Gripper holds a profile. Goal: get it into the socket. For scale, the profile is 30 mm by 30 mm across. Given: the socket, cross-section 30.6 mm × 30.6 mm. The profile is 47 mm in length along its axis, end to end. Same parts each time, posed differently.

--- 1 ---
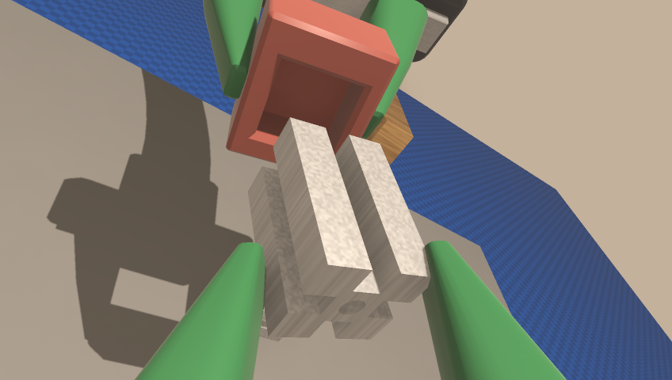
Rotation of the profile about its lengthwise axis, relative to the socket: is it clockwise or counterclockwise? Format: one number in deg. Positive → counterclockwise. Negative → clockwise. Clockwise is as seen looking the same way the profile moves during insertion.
-5.7

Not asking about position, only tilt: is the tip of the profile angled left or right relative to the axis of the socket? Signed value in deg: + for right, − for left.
-7.7

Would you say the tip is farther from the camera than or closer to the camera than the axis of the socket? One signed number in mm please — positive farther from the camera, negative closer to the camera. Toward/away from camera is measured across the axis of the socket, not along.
-0.2
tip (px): [313, 167]

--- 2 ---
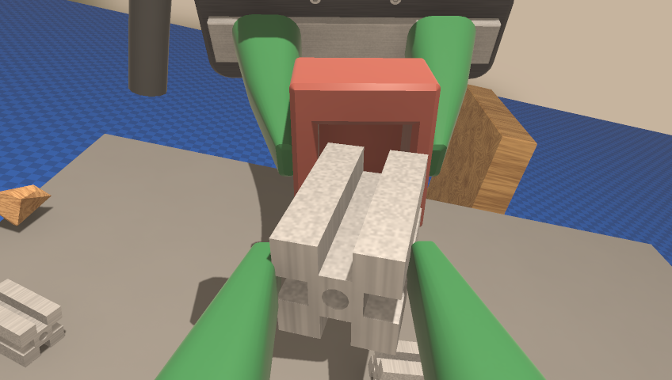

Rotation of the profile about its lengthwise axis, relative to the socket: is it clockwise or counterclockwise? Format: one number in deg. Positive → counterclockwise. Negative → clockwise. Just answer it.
0.6

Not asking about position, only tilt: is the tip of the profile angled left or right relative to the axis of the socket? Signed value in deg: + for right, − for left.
15.9

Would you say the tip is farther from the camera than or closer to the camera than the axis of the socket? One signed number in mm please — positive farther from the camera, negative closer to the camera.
0.8
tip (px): [374, 190]

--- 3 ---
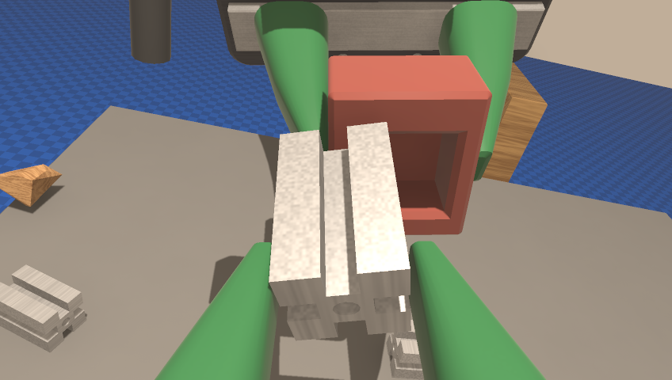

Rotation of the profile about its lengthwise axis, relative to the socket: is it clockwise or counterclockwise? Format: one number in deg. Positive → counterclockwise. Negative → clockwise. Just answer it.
7.5

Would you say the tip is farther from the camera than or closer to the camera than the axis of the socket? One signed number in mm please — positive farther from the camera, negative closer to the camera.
-10.3
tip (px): [339, 165]
